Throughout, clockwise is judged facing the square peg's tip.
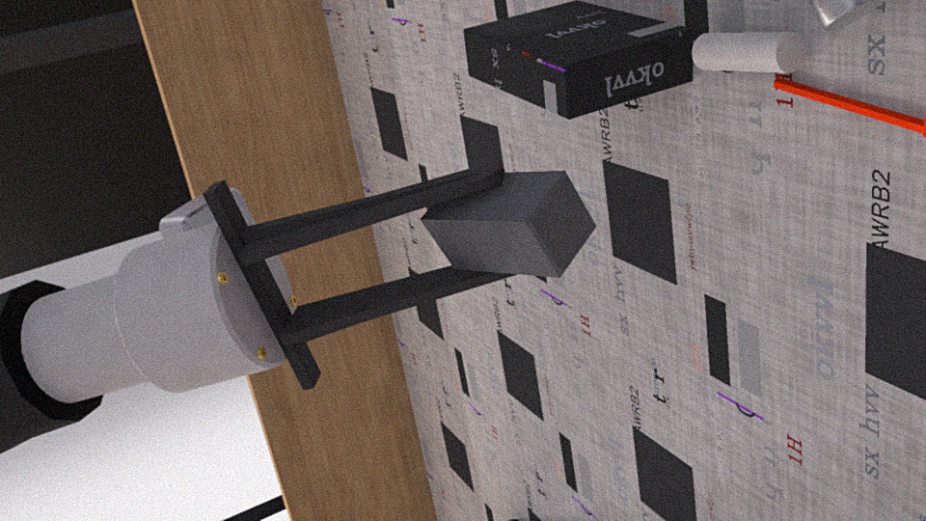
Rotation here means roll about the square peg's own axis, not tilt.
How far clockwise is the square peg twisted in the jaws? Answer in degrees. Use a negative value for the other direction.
-14
